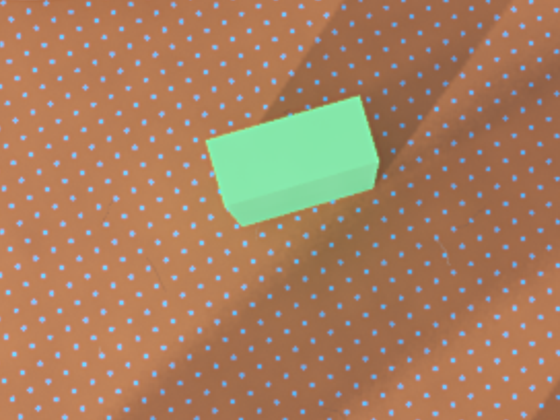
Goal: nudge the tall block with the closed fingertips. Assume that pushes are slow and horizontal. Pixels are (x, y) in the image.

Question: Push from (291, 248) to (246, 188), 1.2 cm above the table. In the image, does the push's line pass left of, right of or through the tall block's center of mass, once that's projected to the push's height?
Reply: Left of it

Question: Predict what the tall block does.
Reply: It slides, and turns clockwise by about 40° (seen from above).
